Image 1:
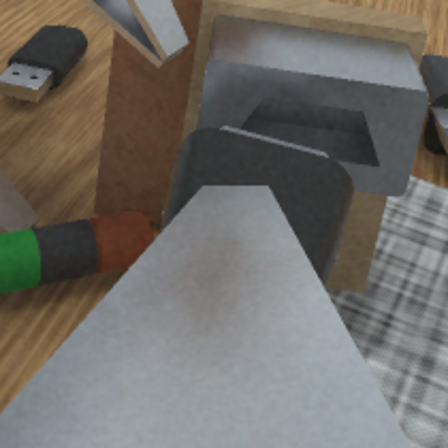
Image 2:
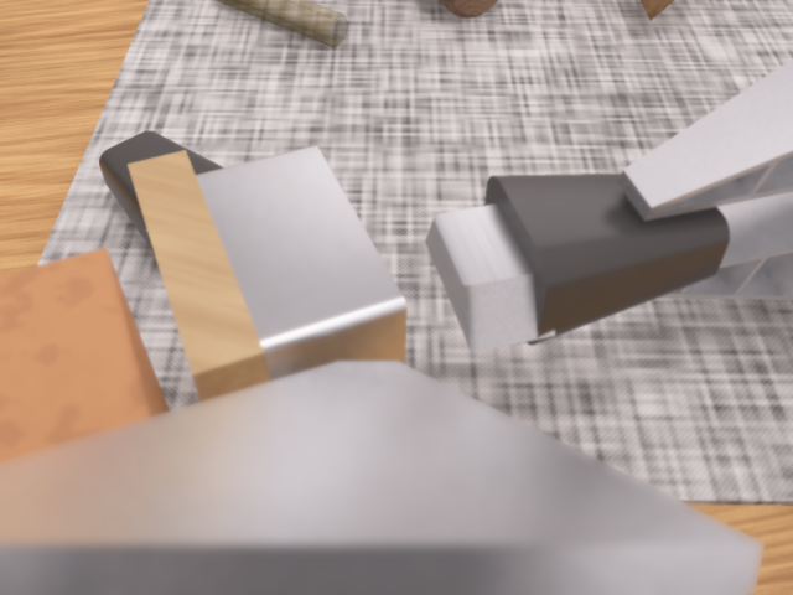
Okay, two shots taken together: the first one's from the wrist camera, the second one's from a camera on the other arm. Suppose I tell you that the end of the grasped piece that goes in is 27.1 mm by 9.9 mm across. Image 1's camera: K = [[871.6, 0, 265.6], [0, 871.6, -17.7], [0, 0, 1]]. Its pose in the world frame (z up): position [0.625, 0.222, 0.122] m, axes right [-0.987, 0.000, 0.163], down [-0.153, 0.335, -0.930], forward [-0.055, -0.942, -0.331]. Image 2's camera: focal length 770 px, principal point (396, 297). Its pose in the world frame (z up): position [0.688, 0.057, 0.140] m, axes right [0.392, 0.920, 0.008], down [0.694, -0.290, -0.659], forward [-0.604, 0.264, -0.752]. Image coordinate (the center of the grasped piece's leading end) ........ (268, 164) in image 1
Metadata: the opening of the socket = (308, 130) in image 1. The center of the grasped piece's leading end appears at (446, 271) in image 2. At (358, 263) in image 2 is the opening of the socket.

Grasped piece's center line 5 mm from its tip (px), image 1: (264, 180)
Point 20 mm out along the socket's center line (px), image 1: (314, 194)
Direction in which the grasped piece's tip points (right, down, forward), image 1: [0.15, -0.30, 0.94]
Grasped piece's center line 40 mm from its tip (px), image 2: (670, 229)
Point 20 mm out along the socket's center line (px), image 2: (467, 230)
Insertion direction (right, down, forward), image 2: [-0.92, 0.29, -0.26]
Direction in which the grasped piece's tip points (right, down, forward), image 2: [-0.97, 0.19, -0.16]
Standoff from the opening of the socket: 12.7 mm
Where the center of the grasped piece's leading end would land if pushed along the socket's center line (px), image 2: (374, 293)
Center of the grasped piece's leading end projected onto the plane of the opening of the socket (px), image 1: (268, 125)
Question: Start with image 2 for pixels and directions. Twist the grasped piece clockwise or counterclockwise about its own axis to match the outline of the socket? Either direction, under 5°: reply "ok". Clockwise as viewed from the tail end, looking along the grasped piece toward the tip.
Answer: ok
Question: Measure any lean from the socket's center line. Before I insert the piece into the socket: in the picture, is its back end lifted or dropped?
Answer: Dropped
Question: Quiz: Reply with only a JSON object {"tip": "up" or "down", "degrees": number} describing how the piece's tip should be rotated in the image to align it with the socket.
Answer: {"tip": "down", "degrees": 6.3}
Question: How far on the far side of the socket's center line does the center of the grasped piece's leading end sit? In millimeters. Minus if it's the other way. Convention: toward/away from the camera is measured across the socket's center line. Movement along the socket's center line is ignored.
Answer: -4.5
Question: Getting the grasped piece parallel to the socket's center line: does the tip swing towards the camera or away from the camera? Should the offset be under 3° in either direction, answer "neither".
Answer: Towards
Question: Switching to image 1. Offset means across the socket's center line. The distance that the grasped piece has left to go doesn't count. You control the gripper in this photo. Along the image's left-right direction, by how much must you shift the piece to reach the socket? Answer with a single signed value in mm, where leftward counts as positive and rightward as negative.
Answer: -7.0 mm
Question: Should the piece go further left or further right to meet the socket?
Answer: right
